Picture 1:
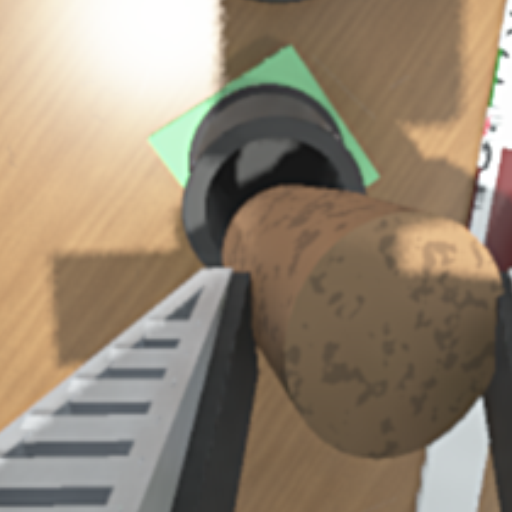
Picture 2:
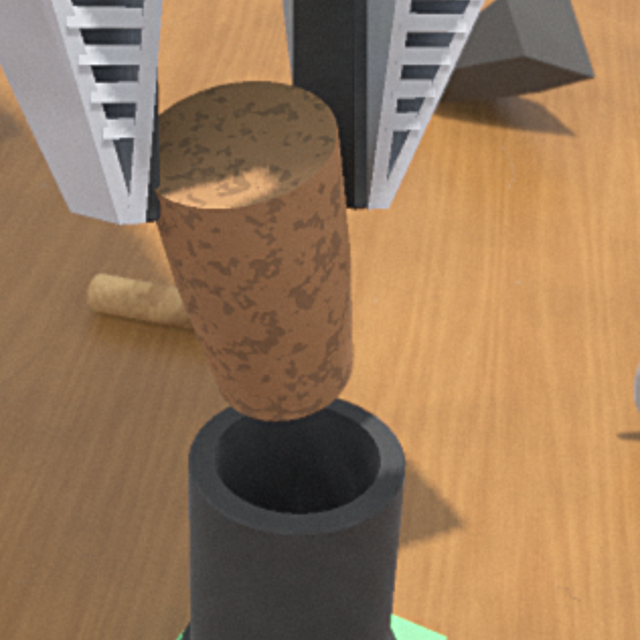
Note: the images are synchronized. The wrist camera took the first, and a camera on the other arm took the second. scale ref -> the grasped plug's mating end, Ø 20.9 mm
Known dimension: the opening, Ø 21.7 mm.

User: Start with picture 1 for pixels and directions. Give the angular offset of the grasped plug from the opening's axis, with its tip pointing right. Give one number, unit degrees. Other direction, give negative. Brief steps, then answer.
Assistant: Tip at [287, 249]
30 mm back along its center line: [374, 312]
If it were straight, that would be at [306, 346]
The difference has a component of 74.4 px right
At about 10.45 px/mm, that's 74.4 / 10.45 = 7.1 mm
Its rear end leans asin(7.1 / 30) = 14° that way, so its tip points left
Final answer: -14
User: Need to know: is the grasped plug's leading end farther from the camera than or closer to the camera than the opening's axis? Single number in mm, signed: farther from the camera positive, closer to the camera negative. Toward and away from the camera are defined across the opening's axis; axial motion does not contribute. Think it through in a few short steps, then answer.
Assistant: Picture 1: tip at [287, 249], opening at [277, 206]
Picture 2: tip at [284, 368], opening at [297, 456]
Let g be the gap along the axis, d the offset away from picture 1's camera, and s the offset to the right in picture 1
s ≈ 0.3 mm
In picture 1 it looks 6.0 mm out along the axis: 0.25 g + 0.97 d - 0.01 s = 6.0
In picture 2 it looks 11.0 mm out along the axis: 0.76 g + 0.51 d - 0.4 s = 11.0
Solving: g = 12.7 mm, d = 2.9 mm
Final answer: 2.9
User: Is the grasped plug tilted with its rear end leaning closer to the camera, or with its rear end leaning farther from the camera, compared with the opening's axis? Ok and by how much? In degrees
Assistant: closer, 2°
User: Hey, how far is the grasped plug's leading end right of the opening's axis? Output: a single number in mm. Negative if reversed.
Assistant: 0.3
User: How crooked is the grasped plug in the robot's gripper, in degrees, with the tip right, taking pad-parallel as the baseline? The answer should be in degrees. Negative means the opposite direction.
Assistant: -23
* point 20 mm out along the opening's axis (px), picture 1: [284, 245]
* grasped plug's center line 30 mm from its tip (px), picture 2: [246, 187]
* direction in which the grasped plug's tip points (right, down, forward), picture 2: [0.11, 0.72, 0.68]
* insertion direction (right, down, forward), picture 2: [-0.05, 0.84, 0.54]
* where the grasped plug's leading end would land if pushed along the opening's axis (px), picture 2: [282, 445]
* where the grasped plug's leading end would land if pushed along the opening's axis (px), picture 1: [282, 223]
